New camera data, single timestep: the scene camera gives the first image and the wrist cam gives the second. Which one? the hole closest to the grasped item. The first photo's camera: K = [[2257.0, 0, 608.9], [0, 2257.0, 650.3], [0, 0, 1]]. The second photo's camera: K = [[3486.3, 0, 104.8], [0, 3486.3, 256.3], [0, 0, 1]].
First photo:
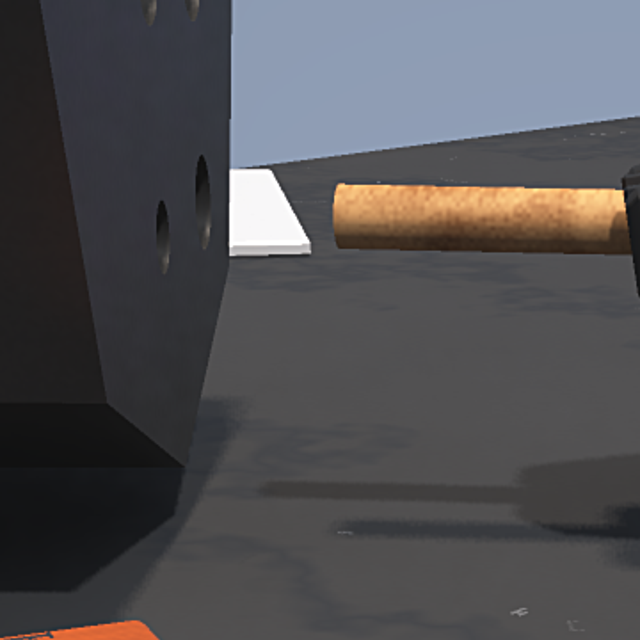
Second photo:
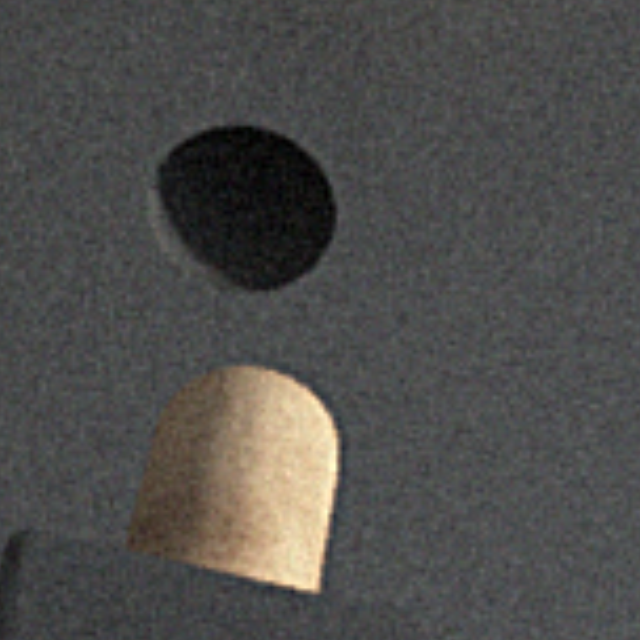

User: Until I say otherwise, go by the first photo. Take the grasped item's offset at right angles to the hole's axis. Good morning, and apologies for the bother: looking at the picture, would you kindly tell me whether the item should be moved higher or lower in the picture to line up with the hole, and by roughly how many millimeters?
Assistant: Lower, by 2.0 mm
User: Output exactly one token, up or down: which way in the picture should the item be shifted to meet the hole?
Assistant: down
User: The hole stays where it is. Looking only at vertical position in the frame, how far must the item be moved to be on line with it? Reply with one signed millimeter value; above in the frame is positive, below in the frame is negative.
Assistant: -2.0 mm
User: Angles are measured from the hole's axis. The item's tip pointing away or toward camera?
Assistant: away
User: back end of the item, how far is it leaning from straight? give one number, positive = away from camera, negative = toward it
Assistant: -5°
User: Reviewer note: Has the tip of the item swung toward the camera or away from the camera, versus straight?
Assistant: The tip has swung 5° away from the camera.
